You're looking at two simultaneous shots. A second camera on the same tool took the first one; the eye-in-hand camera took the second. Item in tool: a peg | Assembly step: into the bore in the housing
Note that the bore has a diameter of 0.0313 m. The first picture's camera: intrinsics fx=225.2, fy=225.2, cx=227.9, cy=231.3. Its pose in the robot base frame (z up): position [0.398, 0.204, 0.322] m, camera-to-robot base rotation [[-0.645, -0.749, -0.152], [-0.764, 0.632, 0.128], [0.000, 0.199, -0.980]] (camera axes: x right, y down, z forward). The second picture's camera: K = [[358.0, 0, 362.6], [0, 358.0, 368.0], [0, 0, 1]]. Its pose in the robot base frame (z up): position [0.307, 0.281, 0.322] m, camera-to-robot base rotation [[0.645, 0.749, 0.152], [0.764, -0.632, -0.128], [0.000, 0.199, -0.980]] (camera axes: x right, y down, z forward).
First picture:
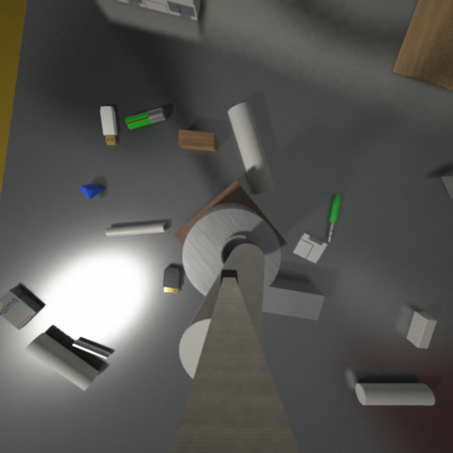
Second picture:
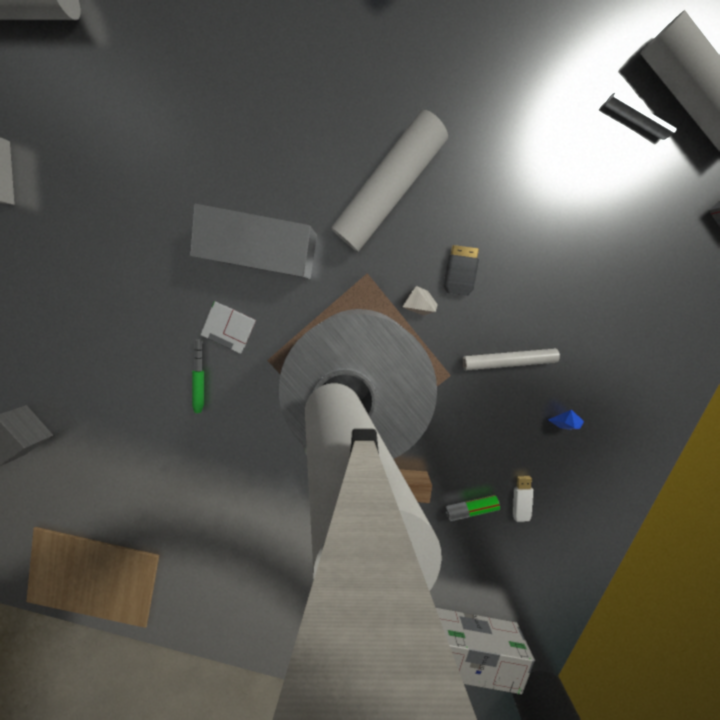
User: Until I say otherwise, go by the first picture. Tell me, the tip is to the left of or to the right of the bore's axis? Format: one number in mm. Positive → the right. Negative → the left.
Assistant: 5.2
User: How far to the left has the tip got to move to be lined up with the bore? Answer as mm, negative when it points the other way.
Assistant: 5.2
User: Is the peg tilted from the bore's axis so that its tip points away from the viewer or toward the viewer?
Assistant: away
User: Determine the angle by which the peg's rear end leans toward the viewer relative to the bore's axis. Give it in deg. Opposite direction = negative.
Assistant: 3
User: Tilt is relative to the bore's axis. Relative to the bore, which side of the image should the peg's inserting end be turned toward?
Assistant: Left
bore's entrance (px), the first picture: [240, 255]
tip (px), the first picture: [247, 260]
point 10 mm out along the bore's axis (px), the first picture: [240, 259]
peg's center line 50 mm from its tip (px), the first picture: [239, 285]
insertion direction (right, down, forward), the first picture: [0.00, -0.20, 0.98]
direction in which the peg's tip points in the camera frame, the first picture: [0.17, -0.19, 0.97]
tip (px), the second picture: [333, 410]
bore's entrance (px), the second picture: [344, 402]
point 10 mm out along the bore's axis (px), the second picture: [343, 407]
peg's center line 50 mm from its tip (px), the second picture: [345, 451]
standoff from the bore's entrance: 14.6 mm
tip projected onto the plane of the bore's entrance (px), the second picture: [335, 402]
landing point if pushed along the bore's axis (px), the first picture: [245, 255]
